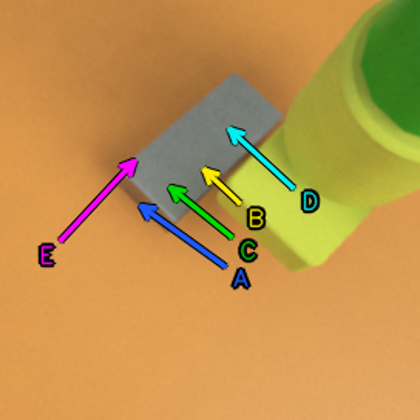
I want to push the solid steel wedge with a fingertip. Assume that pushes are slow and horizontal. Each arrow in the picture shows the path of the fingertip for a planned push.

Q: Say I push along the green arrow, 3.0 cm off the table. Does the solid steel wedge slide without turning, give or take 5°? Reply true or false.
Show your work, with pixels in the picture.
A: The push goes from (231, 236) to (171, 187).
In the picture, it goes mostly left.
The center of mass is at (187, 162). Projected to the push's height, it's at (191, 154).
The push's line passes below the center of mass.
Pushing left, below the center of mass, turns it clockwise.
Answer: false
